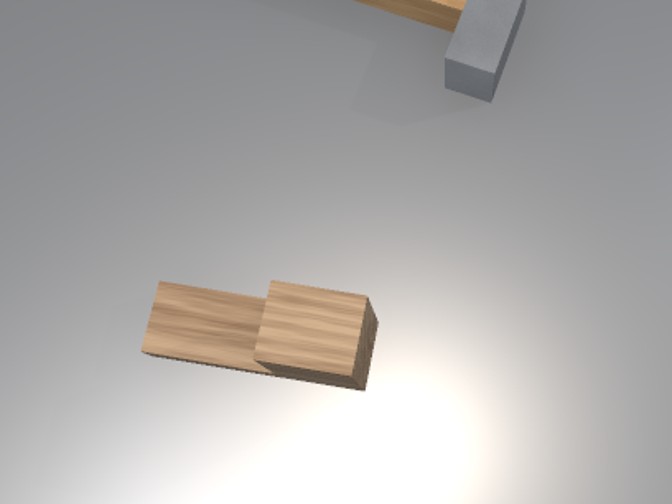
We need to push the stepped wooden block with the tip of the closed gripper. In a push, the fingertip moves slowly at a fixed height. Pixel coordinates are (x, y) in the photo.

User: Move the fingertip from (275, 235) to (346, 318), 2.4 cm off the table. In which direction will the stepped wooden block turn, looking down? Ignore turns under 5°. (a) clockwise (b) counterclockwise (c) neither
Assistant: a
